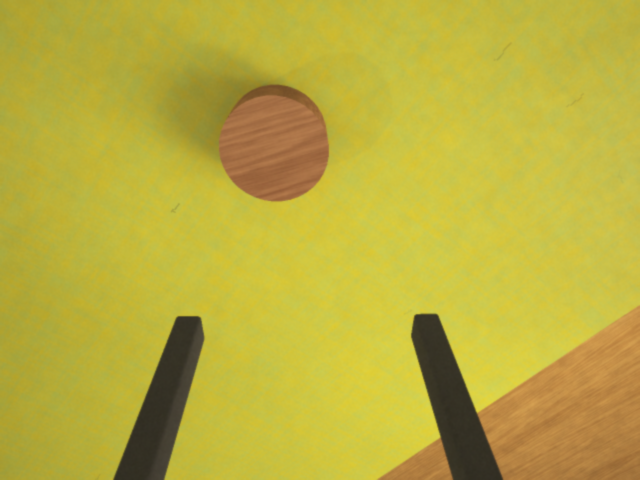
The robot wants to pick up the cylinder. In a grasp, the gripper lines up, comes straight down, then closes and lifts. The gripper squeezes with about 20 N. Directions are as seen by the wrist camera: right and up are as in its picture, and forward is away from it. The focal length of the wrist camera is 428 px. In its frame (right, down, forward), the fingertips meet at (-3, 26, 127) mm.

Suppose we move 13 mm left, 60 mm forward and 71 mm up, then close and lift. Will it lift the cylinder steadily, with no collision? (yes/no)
yes

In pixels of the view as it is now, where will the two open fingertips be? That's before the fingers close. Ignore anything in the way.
(211, 136) and (354, 136)

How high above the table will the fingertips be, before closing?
5 mm
